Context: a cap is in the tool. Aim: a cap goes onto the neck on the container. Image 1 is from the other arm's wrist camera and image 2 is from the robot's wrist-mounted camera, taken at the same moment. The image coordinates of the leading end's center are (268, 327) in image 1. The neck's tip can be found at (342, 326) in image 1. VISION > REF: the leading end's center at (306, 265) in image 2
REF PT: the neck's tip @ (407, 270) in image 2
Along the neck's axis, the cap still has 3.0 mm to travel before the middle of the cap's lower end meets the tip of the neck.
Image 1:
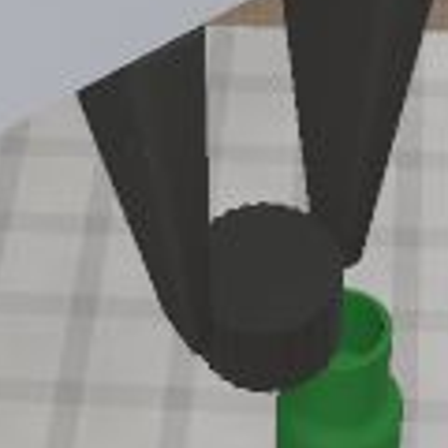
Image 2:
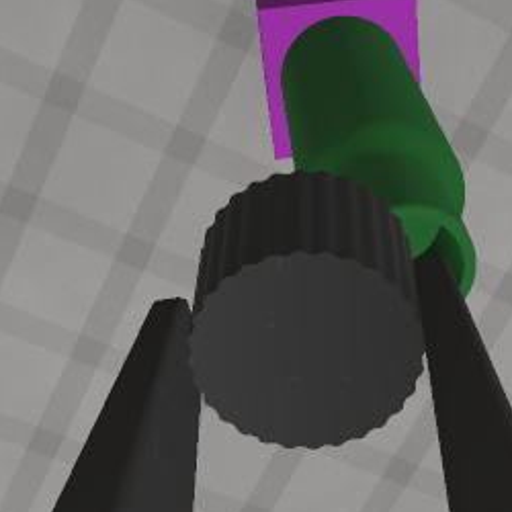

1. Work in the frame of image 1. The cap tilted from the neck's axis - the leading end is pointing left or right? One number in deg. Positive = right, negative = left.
1
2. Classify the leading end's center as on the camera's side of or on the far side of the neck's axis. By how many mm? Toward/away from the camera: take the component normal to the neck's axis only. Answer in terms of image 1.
3 mm to the camera's side
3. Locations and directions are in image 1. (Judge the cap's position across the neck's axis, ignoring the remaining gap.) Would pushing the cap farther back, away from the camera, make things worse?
No
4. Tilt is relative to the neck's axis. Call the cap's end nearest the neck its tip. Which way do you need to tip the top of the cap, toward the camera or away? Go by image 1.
away
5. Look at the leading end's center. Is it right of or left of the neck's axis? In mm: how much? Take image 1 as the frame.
12 mm left
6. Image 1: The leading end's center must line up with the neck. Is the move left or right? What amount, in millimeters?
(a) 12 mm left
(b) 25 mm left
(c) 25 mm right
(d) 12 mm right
d
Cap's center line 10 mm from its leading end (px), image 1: (265, 295)
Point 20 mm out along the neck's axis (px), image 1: (344, 249)
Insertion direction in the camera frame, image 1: [0.06, 0.60, 0.80]
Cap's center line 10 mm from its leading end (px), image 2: (306, 311)
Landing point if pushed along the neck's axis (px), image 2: (304, 255)
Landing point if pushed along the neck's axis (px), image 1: (268, 338)
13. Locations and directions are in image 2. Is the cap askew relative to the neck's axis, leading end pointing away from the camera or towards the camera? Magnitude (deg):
4° towards
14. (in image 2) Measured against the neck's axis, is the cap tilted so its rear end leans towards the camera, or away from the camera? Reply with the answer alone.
Away
